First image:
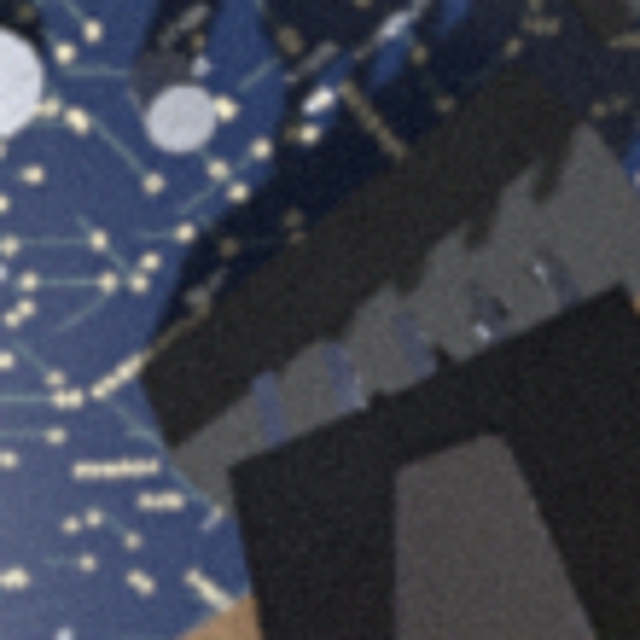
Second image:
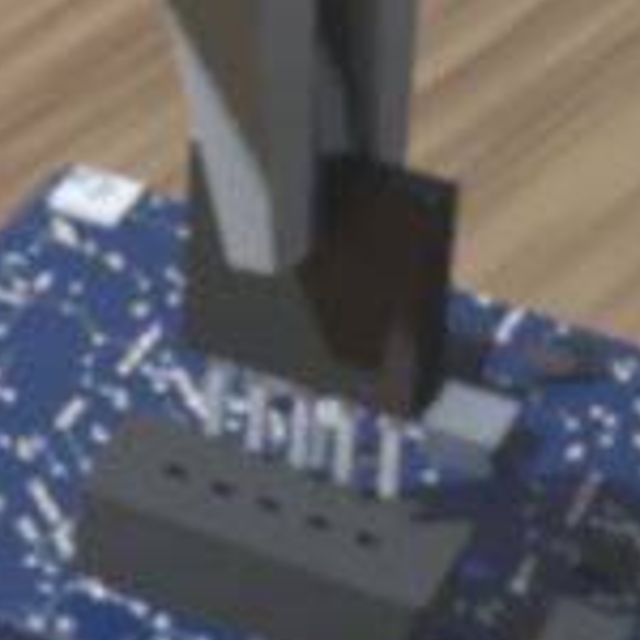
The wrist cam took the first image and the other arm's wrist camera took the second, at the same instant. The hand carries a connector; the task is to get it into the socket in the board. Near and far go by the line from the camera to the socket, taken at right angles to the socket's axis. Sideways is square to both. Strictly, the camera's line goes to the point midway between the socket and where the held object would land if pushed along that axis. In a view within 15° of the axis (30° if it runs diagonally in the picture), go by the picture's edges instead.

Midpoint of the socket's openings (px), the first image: [436, 361]
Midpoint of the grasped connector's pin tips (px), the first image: [404, 320]
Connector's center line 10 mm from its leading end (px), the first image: [440, 407]
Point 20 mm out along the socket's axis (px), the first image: [558, 535]
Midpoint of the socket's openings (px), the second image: [273, 504]
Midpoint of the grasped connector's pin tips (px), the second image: [300, 461]
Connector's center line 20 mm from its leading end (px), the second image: [313, 285]
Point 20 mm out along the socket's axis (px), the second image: [302, 340]
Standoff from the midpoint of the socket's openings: 1.6 mm
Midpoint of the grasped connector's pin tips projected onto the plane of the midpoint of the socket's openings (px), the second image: [298, 474]
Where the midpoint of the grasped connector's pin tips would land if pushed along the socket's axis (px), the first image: [396, 308]
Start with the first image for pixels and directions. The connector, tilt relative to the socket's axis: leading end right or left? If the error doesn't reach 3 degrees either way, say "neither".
Right
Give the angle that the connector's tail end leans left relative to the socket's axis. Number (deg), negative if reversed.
7
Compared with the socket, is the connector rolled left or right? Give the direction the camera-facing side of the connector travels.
Right
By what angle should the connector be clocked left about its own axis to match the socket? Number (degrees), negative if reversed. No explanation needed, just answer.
12
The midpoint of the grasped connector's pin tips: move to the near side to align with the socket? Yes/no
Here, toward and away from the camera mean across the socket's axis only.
No
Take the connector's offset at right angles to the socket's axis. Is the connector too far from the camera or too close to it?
Too close to the camera, by 6.1 mm.
